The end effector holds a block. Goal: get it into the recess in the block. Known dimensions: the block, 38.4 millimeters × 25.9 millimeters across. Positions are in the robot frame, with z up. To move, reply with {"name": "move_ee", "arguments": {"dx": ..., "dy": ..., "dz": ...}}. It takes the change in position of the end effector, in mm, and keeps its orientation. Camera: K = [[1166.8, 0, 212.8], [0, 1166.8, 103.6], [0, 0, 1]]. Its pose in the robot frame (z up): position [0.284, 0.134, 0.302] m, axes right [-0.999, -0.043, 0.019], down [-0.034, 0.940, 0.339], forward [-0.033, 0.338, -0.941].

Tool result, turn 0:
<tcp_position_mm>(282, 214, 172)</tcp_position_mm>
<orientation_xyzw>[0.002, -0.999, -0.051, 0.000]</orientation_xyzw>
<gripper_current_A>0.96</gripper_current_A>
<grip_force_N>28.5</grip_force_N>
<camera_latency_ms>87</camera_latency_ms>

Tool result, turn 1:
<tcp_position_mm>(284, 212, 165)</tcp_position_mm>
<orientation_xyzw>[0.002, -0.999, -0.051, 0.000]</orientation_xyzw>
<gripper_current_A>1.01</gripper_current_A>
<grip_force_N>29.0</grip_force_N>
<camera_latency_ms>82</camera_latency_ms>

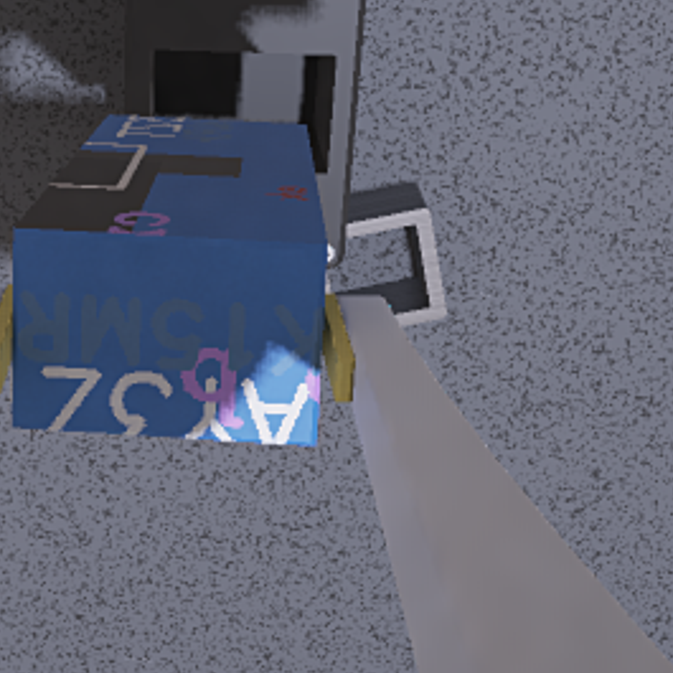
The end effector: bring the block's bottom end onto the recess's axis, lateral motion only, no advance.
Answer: {"name": "move_ee", "arguments": {"dx": -9, "dy": -2, "dz": 0}}
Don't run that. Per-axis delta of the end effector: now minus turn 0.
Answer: (2, -2, -7)
